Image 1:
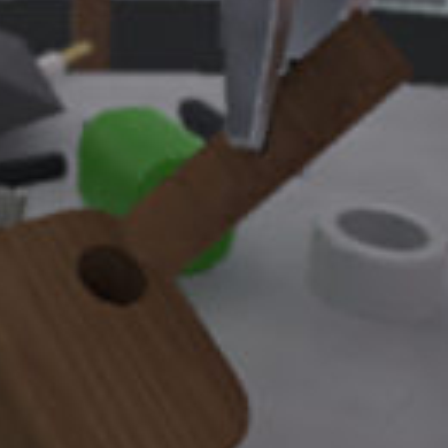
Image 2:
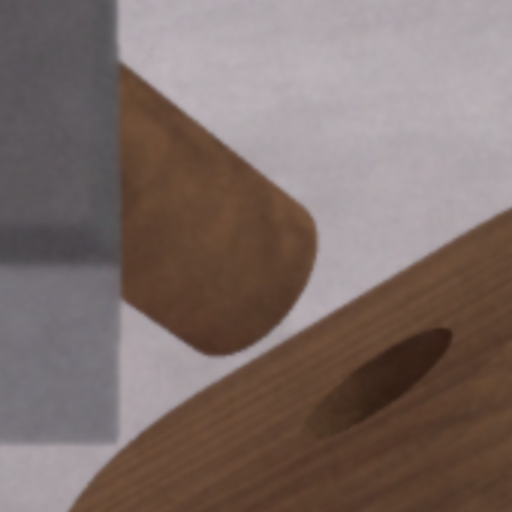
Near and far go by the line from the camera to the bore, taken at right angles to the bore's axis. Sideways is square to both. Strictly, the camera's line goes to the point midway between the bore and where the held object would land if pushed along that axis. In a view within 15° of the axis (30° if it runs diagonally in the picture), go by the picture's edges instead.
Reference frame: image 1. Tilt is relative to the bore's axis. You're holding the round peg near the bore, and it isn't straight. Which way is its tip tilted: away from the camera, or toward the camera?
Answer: toward
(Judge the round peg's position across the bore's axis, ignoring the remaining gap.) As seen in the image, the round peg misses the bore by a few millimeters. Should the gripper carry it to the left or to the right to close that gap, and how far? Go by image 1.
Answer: To the left, 2.7 mm
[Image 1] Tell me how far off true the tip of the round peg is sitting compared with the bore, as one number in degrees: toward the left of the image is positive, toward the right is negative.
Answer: 17°
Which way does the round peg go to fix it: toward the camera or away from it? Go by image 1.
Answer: Away from the camera, 1.5 mm.
